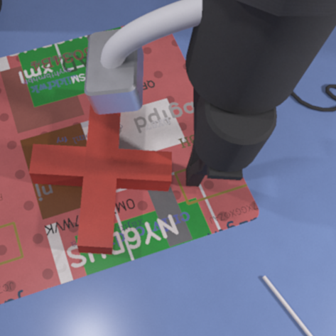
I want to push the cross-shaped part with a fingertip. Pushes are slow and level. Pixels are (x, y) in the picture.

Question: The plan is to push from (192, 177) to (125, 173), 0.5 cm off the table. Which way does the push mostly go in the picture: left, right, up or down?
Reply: left

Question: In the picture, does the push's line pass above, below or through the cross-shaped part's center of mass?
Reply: Through it

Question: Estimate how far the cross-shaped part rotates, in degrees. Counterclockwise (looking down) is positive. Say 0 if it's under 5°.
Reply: 0
